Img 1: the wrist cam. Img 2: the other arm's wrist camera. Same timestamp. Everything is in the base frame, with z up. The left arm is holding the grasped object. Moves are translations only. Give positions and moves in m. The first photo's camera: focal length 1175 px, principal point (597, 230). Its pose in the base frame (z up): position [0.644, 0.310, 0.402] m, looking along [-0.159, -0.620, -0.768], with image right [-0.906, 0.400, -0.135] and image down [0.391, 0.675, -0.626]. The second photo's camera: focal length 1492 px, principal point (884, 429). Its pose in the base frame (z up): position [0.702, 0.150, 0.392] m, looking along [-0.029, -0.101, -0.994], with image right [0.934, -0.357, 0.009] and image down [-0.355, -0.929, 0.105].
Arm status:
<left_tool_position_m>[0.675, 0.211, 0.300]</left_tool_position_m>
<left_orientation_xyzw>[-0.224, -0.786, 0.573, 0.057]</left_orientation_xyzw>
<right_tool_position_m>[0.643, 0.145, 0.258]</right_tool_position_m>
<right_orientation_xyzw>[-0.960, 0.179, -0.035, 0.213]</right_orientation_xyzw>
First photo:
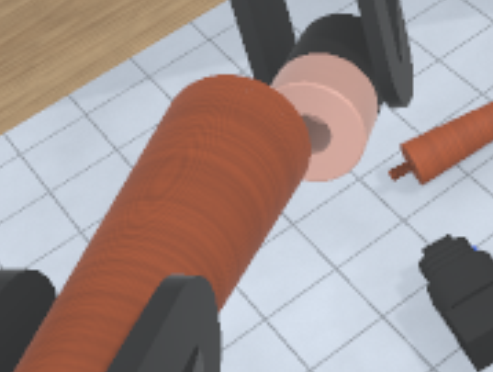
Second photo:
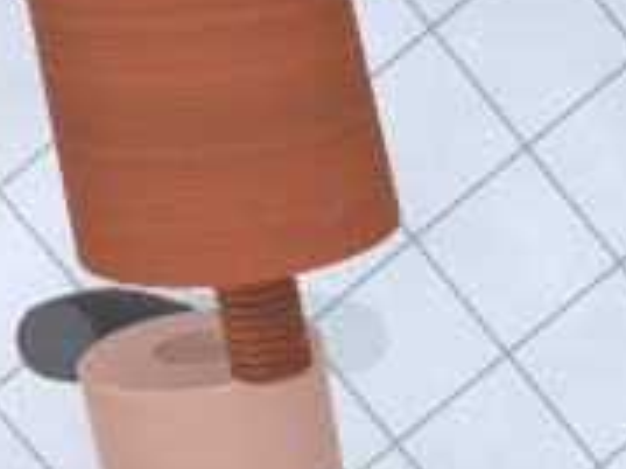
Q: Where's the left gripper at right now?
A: [0.675, 0.211, 0.300]

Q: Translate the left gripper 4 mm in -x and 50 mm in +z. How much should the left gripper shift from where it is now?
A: [-0.004, 0.000, 0.050]

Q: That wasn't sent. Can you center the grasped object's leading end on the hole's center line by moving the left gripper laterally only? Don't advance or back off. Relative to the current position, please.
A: [-0.006, 0.004, -0.005]
